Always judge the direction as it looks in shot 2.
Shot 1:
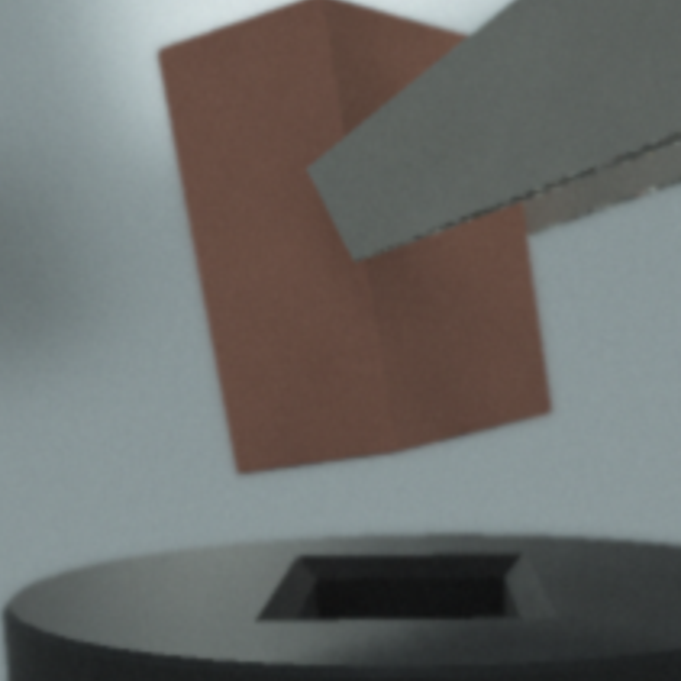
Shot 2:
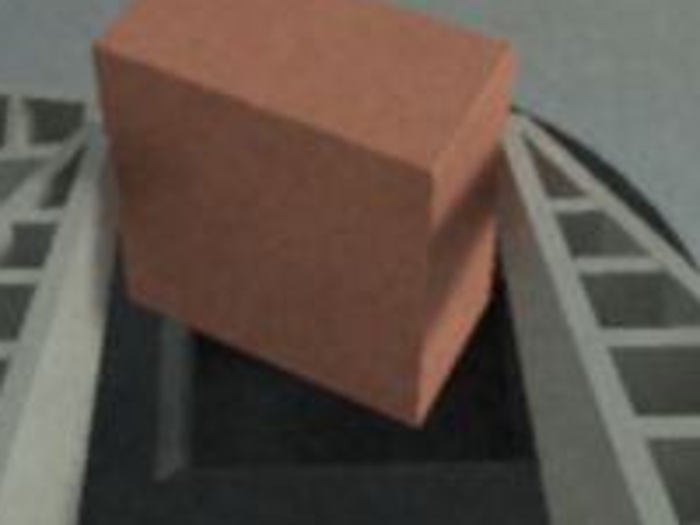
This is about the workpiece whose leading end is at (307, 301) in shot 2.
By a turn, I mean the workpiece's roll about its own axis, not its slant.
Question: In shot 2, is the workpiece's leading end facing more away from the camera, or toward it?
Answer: away
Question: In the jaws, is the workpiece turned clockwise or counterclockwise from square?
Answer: clockwise
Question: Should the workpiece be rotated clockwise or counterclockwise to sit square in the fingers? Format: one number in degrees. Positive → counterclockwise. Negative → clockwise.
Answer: 29
